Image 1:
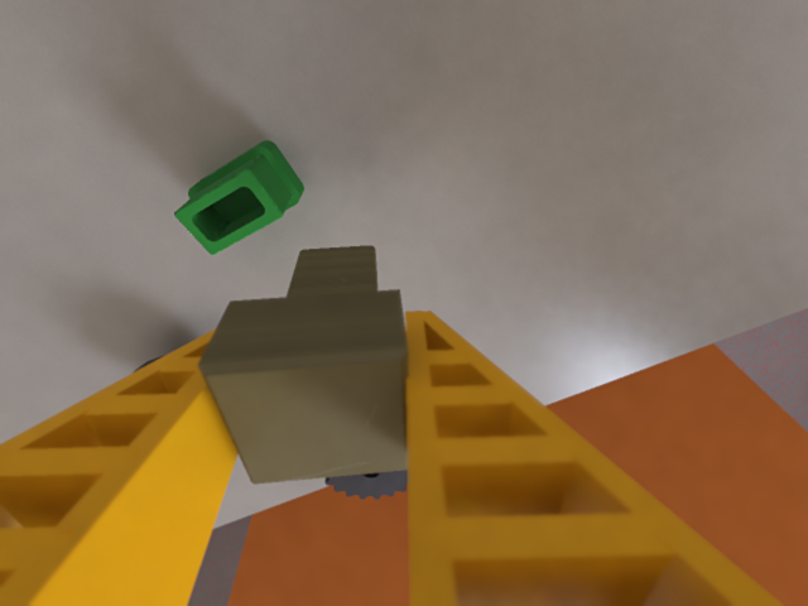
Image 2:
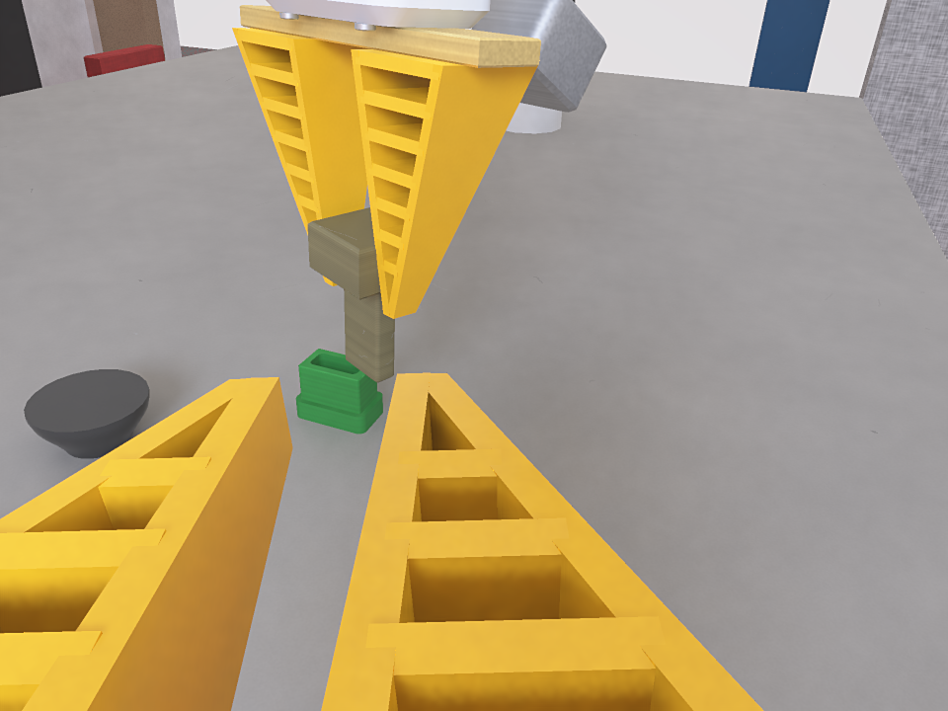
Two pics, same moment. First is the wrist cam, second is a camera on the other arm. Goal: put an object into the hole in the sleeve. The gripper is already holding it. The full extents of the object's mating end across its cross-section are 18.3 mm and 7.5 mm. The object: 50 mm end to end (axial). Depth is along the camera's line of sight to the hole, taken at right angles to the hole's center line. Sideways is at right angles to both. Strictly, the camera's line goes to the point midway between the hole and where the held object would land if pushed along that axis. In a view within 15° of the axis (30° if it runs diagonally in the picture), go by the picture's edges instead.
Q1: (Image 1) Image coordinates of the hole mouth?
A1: (228, 215)

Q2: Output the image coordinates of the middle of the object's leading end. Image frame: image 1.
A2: (339, 259)

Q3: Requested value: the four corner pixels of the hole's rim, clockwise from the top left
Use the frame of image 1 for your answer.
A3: (188, 218), (246, 183), (268, 212), (211, 244)

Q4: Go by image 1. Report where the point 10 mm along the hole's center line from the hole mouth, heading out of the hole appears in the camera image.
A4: (214, 231)

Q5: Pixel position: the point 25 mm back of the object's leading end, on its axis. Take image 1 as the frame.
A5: (332, 320)

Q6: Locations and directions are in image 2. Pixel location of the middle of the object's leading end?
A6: (369, 369)

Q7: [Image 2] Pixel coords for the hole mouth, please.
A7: (337, 363)

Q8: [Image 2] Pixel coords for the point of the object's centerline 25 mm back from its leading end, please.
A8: (369, 301)

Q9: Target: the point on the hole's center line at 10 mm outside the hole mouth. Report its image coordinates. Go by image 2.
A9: (336, 339)

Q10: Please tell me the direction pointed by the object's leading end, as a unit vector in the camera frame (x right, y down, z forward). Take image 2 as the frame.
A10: [-0.07, 0.85, 0.53]

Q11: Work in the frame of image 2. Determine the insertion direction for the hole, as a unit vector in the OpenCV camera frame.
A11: [-0.04, 0.86, 0.50]

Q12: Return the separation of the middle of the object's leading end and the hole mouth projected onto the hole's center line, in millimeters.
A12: 14.3

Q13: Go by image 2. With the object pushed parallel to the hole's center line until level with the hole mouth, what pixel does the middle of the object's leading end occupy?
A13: (370, 405)

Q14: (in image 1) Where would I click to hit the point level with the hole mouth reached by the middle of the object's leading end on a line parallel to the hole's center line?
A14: (344, 234)

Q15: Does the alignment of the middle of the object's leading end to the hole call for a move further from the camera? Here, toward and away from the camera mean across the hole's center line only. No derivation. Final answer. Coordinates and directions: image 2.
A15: yes

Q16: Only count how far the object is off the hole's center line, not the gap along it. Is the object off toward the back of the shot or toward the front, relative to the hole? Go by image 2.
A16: Toward the front

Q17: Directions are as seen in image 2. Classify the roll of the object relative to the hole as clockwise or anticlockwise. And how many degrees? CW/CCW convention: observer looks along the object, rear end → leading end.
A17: 26° clockwise

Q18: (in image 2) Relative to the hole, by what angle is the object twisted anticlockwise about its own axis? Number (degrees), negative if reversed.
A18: -26

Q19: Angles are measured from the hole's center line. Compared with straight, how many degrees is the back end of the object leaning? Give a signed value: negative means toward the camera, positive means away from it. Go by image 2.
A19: -2°

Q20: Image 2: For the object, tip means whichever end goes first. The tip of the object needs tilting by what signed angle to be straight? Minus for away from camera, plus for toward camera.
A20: +2°

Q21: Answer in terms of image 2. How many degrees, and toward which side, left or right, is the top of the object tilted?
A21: 2 degrees, right

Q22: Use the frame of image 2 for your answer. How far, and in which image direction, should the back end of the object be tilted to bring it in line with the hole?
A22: 2° to the left

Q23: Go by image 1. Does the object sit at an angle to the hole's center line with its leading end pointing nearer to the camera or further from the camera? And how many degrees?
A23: 2° further
